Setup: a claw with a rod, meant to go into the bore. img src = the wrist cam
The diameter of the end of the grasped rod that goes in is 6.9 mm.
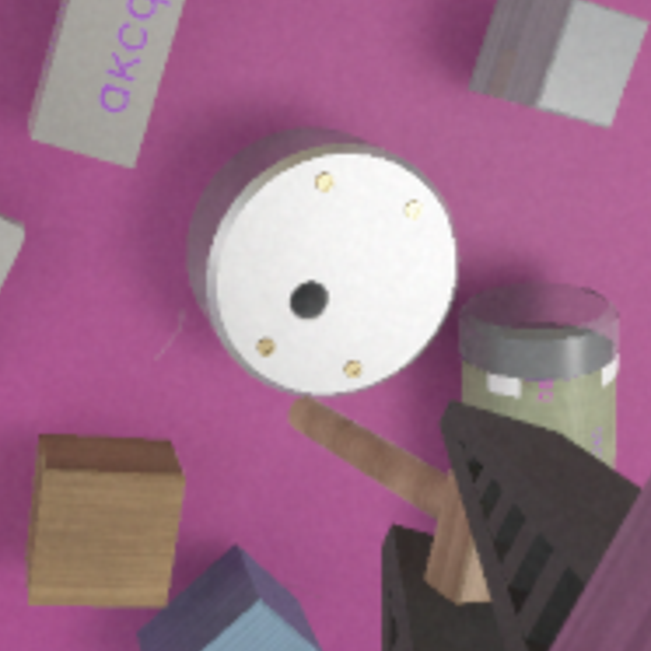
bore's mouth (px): (309, 300)
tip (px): (303, 413)
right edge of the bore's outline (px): (328, 299)
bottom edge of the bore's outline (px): (308, 319)
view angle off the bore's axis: 25°
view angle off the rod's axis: 36°
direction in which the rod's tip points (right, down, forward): [-0.43, -0.22, 0.87]
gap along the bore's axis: 43.5 mm
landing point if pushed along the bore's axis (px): (250, 336)
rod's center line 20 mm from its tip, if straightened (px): (337, 460)
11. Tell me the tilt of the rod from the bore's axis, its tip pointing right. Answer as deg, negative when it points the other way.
-14
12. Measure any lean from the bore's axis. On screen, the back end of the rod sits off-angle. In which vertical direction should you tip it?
Down
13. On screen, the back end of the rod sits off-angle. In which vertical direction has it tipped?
Up
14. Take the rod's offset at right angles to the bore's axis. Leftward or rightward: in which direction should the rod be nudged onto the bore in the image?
Rightward
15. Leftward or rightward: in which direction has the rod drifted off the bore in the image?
Leftward
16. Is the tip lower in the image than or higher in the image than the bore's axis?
lower
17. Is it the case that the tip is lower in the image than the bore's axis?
yes
